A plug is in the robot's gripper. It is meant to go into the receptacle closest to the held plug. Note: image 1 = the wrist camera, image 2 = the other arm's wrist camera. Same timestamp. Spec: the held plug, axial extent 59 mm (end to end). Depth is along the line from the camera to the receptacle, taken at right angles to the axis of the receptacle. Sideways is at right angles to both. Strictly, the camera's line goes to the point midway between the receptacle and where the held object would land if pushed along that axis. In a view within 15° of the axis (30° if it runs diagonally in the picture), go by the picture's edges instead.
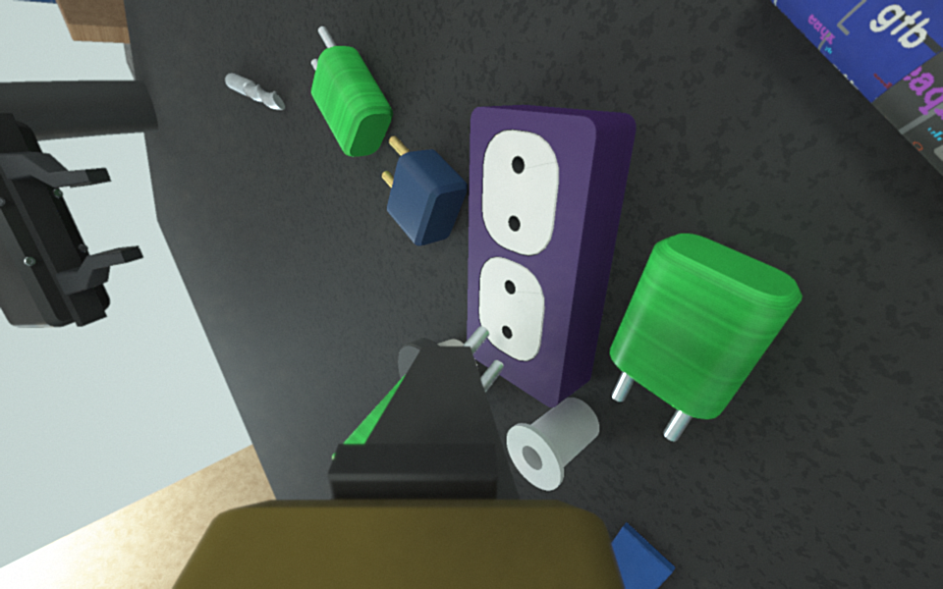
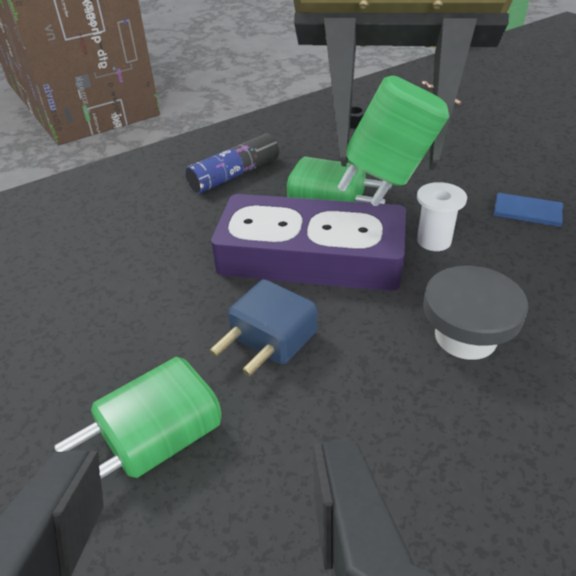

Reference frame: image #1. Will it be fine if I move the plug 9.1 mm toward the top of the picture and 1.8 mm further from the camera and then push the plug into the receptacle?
Not yet. Tilt the plug's back end 21 deg toward the top of the picture and 14 deg nearer to the camera, pivoting on its leading end. Then make that move, and guide it straight in.
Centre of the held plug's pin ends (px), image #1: (492, 347)
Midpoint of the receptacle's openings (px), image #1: (508, 310)
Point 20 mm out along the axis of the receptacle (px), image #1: (468, 329)
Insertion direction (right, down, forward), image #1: [0.73, -0.30, 0.61]
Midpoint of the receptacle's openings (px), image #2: (344, 228)
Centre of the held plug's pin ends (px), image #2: (357, 196)
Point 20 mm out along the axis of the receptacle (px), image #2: (346, 196)
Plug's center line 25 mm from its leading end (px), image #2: (381, 155)
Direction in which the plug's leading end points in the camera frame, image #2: [-0.39, 0.69, 0.61]
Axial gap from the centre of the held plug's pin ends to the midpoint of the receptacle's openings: 15.5 mm
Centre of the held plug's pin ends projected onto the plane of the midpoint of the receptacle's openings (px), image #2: (356, 221)
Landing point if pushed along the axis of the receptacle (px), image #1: (523, 331)
